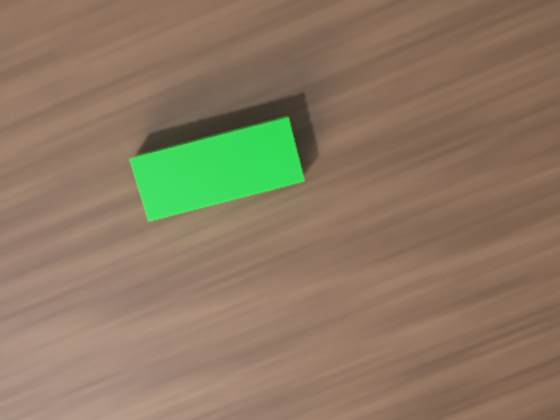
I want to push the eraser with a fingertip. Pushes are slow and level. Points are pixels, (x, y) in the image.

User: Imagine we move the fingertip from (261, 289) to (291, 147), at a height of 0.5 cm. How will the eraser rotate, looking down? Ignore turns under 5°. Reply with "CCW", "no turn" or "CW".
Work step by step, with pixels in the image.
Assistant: In the image, it goes mostly up.
The center of mass is at (218, 167).
The push's line passes right of the center of mass.
Pushing up, right of the center of mass, turns it counterclockwise.
Answer: CCW
